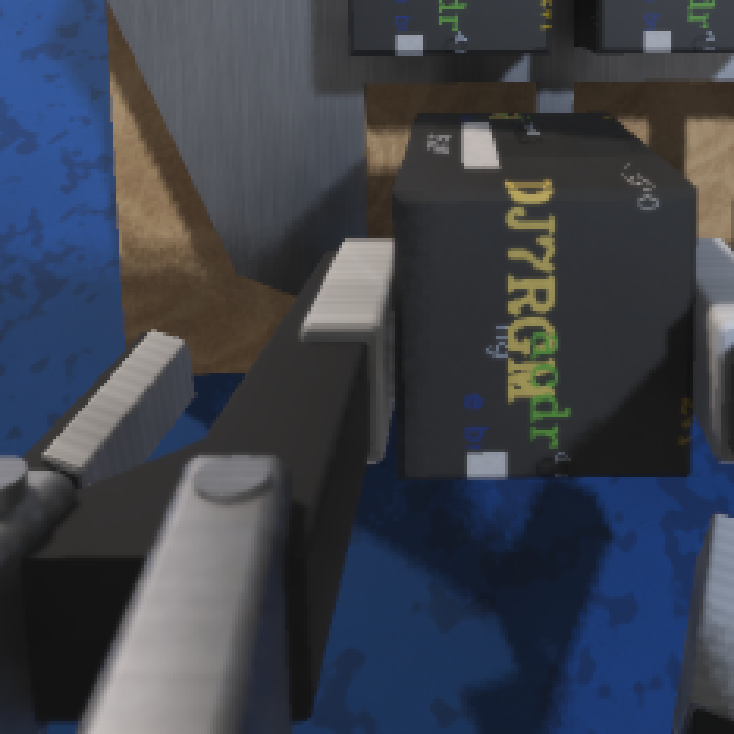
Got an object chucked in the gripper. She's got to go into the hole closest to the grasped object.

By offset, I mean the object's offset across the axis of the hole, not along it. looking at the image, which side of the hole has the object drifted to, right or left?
right
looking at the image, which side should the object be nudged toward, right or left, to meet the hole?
left
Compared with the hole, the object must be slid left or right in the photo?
Left
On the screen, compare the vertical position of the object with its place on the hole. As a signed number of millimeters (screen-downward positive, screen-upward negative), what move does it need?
-3 mm
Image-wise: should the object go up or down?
Up
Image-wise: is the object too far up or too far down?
Too far down
